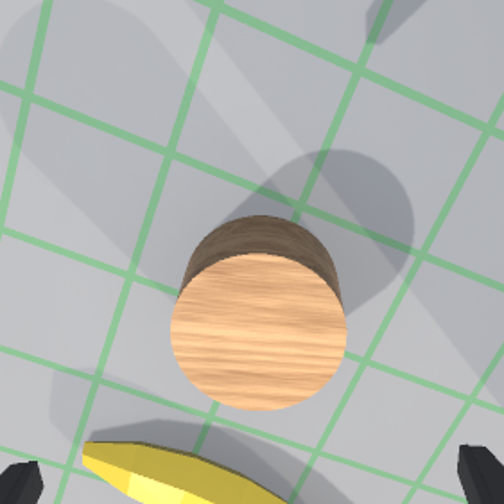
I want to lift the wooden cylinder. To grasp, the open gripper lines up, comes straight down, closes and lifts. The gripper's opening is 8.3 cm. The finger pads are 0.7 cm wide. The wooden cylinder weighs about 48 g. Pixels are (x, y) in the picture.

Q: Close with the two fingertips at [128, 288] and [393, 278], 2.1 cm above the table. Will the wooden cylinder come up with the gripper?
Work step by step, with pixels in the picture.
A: Way in: clear.
The fingers overlap it by 1.4 cm from their tips.
Width at the pads: 4.9 cm
Once gripped, the pads press on it about 20° from head-on.
Weight: about 48 g
Center of mass: [260, 312], 1.2 cm horizontally from the middle of where it's gripped
The pads can hold that.
Answer: Yes.
